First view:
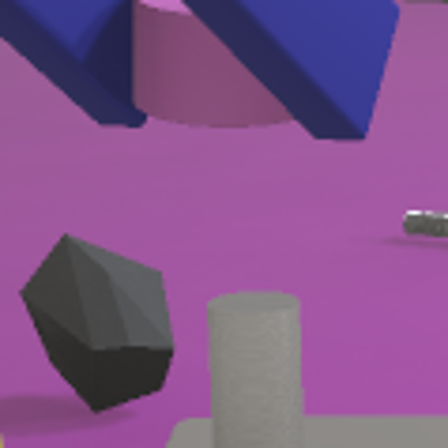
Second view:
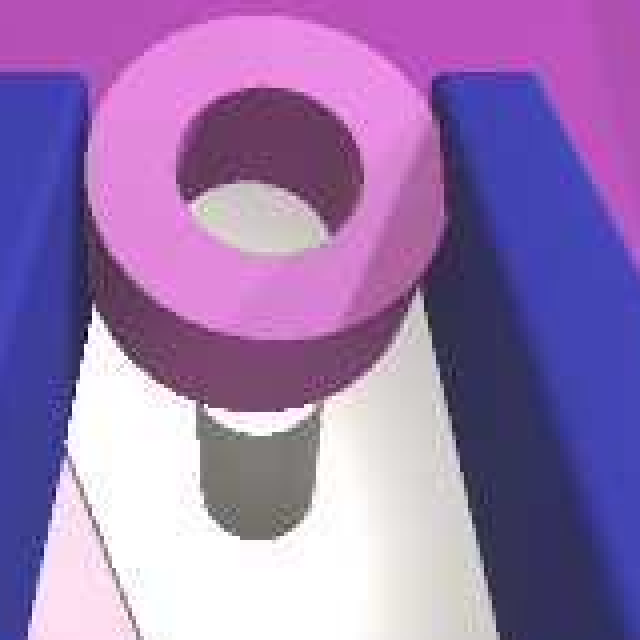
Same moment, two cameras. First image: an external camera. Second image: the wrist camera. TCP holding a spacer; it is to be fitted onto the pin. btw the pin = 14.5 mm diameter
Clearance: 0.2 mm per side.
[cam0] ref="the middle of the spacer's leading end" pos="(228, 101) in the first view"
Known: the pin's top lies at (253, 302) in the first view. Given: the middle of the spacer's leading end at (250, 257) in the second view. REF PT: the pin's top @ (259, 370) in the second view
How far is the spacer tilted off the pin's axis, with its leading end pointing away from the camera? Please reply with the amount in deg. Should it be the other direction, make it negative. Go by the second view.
+3.7
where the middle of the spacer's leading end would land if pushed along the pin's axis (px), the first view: (236, 307)
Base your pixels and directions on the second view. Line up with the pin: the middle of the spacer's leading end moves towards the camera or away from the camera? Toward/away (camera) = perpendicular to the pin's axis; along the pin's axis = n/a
away
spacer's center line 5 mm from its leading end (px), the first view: (228, 69)
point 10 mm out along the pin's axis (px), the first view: (251, 239)
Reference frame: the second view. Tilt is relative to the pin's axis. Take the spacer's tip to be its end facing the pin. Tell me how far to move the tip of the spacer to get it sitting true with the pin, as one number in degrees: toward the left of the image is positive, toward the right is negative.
-5.1°
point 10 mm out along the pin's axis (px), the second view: (259, 329)
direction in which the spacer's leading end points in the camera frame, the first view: [0.01, 0.91, 0.40]
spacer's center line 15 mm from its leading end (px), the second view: (267, 178)
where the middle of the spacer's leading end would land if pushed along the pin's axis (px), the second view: (250, 402)
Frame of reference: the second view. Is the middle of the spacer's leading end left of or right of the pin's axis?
left
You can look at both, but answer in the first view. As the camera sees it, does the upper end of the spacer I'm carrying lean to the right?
Yes
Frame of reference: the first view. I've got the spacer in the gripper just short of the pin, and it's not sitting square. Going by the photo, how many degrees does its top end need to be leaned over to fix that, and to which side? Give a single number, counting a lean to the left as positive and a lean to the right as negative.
2.5°
